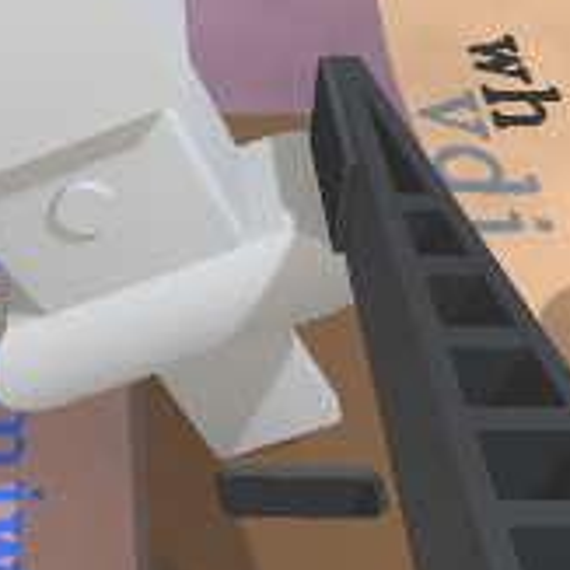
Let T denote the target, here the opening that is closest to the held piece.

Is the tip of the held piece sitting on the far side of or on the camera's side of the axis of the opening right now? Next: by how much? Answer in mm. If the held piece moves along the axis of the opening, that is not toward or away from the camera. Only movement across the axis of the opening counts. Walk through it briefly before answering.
Leading end at (279, 431), opening at (301, 491)
Gap along the axis ≈ 5.3 mm
Pushed straight in, it lands at (275, 460)
Its miss has a component of 24.1 px away from the camera
Scale that way ≈ 7.49 px/mm
Offset = 24.1 / 7.49 = 3.2 mm
Answer: 3.2 mm to the far side
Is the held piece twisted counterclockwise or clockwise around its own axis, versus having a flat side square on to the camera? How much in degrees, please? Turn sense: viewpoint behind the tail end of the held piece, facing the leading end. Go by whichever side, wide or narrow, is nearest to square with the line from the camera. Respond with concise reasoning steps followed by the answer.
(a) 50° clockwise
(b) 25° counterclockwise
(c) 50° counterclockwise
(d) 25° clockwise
Across its leading end, its midline runs from (221, 449) to (338, 411)
Square to the camera, that would run from (228, 472) to (329, 390)
So it's rolled about 25° clockwise
Answer: d
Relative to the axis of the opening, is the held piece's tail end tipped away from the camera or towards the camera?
towards
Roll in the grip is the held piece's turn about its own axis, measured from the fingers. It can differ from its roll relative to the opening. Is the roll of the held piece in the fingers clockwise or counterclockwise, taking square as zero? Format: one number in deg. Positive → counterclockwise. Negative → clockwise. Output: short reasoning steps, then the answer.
Across its leading end, its midline runs from (221, 449) to (338, 411)
Square in the fingers, that would run from (221, 451) to (338, 410)
So it's rolled about 2° clockwise
Answer: -2
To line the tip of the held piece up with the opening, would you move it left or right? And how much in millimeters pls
3.5 mm right
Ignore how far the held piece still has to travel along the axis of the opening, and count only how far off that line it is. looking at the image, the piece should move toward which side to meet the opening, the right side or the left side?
the right side
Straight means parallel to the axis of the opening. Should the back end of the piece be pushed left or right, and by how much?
Right, 28°
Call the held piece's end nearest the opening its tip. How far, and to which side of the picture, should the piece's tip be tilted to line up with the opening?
28° to the left
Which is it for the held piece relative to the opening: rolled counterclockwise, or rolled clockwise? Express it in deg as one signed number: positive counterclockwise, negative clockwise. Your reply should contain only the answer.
-2
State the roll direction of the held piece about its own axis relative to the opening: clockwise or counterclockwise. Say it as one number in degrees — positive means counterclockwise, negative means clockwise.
-2
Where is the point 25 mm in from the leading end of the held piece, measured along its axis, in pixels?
(189, 299)
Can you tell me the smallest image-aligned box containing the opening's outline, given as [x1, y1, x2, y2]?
[223, 471, 380, 511]
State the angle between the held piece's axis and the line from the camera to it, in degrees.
40
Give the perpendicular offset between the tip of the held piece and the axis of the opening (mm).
4.8
